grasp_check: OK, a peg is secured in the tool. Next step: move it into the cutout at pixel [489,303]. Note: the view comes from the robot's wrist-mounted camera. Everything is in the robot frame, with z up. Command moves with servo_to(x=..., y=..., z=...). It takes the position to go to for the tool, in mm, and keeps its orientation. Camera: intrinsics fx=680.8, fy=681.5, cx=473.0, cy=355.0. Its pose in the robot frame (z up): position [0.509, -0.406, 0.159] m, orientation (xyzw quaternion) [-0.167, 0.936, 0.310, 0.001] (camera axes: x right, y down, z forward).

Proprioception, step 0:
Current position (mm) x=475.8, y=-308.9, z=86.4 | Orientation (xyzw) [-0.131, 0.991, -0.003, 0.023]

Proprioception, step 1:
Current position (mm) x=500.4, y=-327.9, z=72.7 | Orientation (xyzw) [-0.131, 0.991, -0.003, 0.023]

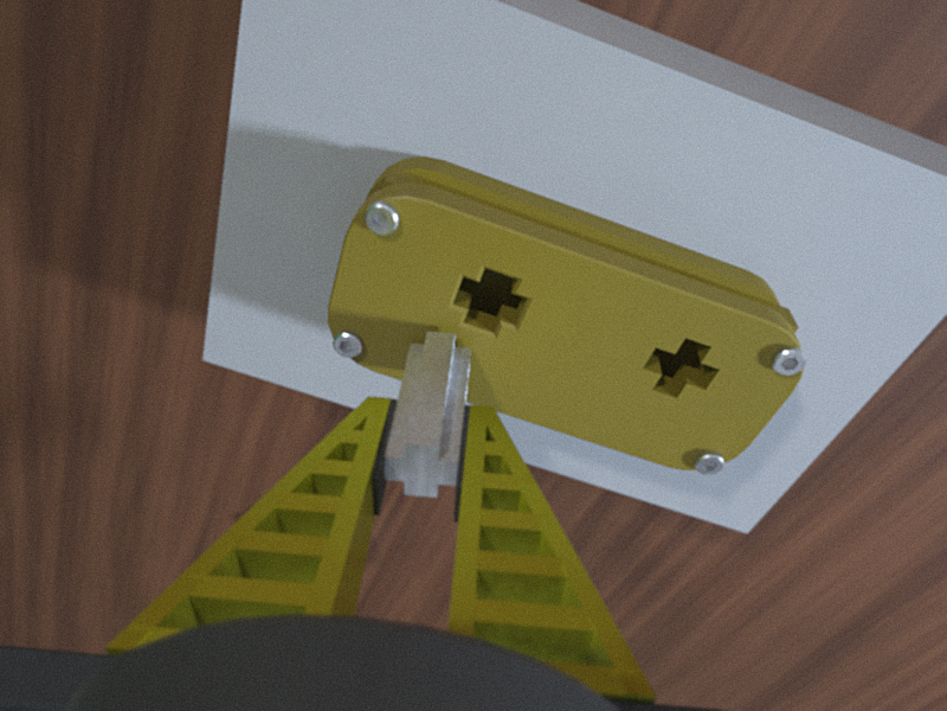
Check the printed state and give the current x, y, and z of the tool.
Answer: x=500.4, y=-327.9, z=72.7

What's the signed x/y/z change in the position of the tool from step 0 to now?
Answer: x=24.6, y=-19.0, z=-13.7

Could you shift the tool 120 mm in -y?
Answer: servo_to(x=500.4, y=-447.9, z=72.7)

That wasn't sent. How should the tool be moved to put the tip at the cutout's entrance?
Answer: servo_to(x=495.4, y=-341.5, z=71.0)
